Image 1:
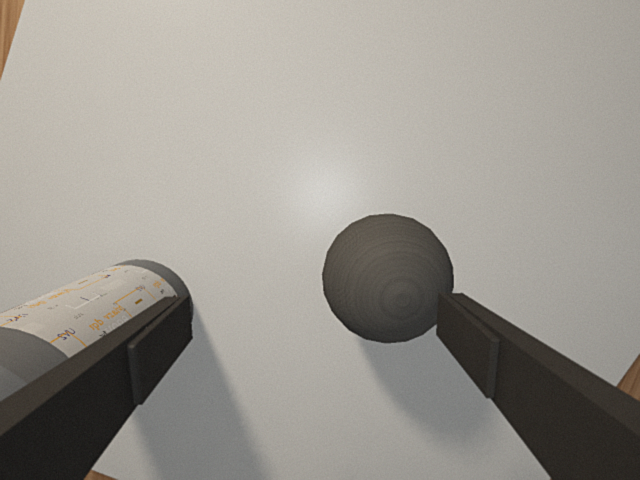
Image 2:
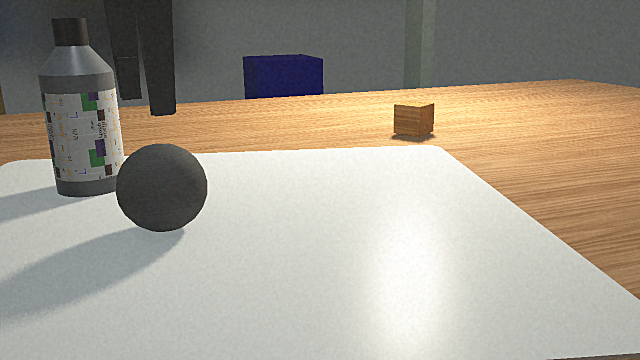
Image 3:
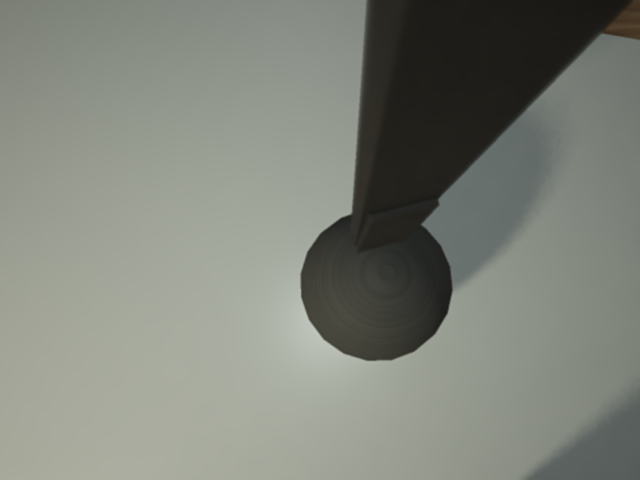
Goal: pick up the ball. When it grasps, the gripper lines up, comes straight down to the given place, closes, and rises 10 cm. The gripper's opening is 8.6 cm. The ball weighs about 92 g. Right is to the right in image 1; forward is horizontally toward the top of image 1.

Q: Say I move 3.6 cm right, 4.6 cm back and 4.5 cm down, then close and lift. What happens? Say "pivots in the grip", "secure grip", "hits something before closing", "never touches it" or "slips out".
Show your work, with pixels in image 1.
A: Open fingertips: (301, 365) and (468, 362)
Their height above the table: 4.4 cm
Way in: clear.
Between the pads: nothing. They close 0.3 cm to the side of it.
Answer: never touches it
